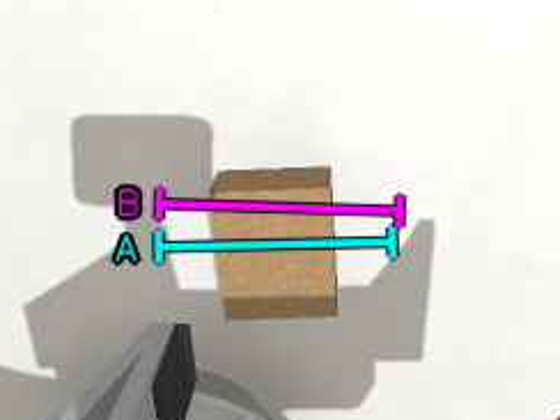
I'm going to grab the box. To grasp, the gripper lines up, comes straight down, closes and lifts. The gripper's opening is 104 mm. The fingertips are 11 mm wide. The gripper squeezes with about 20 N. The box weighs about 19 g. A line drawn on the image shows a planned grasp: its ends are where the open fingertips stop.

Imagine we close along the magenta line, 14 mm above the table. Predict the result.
It's held firmly, and lifts cleanly.
